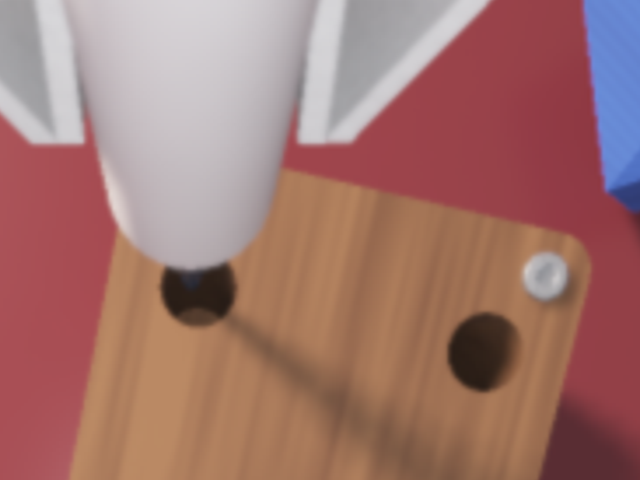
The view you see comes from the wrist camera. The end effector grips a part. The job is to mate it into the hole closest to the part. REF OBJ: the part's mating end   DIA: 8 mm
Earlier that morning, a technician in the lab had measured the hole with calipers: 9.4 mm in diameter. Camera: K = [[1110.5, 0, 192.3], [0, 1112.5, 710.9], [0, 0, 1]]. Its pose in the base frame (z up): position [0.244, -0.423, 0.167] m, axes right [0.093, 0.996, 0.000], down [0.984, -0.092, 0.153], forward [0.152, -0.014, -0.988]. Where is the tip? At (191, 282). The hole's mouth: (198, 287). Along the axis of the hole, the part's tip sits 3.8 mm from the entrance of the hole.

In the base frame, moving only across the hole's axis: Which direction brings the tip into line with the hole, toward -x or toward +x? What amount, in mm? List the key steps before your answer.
Move to the right ≈ 0.8 mm, along [0.09, 1.00, 0.00]
Move toward the bottom of the picture ≈ -0.2 mm, along [1.00, -0.09, 0.00]
x: 0.8 × 0.09 + -0.2 × 1.0 = -0.1 mm
Final answer: 0.1 mm -x
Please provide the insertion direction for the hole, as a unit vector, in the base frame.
[0.00, 0.00, -1.00]
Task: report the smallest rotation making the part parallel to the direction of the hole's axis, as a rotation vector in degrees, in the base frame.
[0, 0, 0]
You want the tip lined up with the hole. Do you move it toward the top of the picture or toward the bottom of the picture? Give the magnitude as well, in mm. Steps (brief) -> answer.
Tip at (191, 282), hole at (198, 287)
Gap along the axis ≈ 3.8 mm
Pushed straight in, it lands at (191, 289)
Its miss has a component of 2.1 px toward the bottom of the picture
Scale that way ≈ 8.66 px/mm
Offset = 2.1 / 8.66 = 0.2 mm
Final answer: 0.2 mm up
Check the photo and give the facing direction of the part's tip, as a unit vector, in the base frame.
[0.00, 0.00, -1.00]
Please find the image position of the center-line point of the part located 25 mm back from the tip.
(191, 222)
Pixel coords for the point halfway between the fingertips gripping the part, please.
(190, 82)
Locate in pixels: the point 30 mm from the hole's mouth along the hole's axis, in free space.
(200, 216)
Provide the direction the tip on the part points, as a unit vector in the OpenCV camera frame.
[0.00, -0.15, 0.99]
